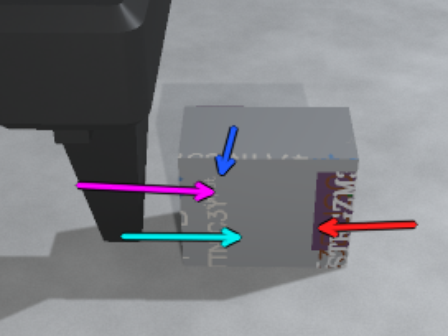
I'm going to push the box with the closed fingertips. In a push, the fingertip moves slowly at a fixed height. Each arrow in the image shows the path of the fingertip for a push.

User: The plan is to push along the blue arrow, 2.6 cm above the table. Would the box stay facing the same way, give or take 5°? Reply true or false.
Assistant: false
